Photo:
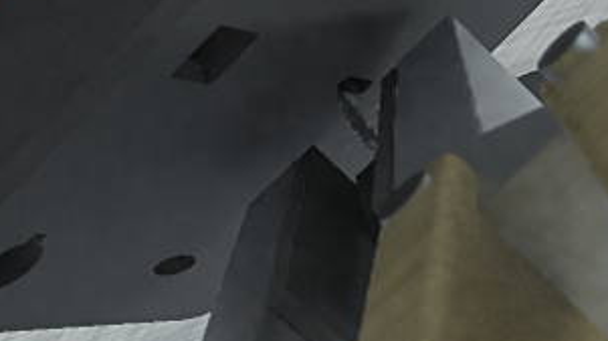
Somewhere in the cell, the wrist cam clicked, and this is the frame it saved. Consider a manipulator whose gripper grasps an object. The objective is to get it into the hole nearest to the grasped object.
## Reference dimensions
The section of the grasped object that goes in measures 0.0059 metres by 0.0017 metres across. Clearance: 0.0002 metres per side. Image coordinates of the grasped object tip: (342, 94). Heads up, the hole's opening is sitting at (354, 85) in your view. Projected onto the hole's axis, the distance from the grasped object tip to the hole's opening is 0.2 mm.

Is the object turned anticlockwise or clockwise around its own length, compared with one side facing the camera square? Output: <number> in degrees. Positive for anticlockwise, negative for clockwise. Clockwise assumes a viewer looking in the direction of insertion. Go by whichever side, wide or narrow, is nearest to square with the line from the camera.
15
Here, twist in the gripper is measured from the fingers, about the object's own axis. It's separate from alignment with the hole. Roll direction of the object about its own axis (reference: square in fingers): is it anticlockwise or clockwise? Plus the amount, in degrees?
0 deg
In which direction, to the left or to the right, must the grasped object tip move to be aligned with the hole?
right
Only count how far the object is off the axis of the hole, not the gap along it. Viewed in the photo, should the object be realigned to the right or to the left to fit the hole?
Right
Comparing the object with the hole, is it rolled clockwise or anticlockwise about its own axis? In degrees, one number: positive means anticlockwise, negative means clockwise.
-3
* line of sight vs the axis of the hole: 67 deg
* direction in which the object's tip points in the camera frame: [-0.62, -0.69, 0.38]
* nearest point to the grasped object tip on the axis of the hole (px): (355, 86)
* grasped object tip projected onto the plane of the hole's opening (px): (342, 93)
